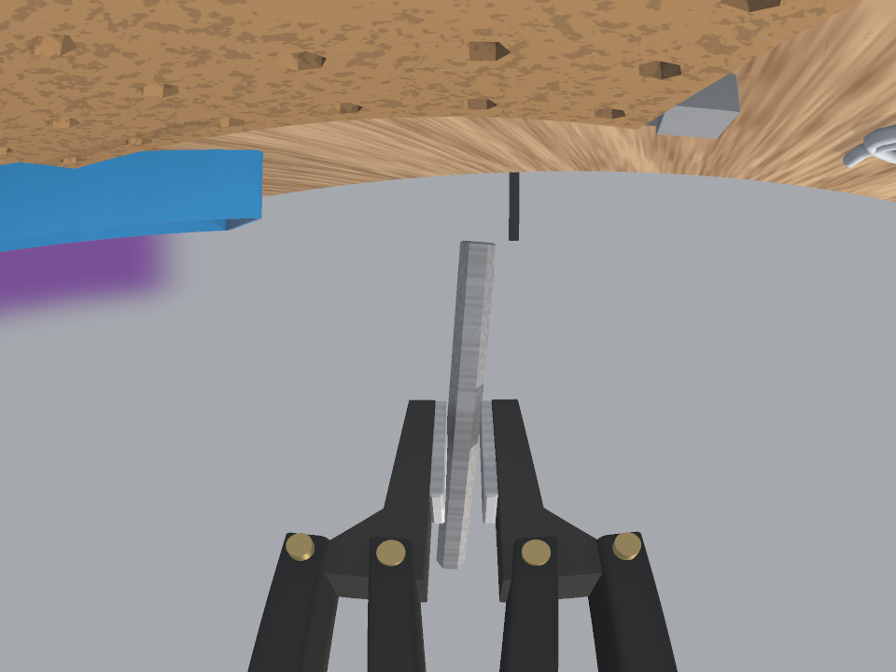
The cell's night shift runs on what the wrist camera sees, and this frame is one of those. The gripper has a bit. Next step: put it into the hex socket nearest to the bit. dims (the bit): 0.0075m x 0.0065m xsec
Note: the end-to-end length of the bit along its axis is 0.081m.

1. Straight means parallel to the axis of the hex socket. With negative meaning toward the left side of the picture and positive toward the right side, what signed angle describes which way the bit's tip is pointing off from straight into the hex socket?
+3°
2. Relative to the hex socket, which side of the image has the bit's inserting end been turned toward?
Right
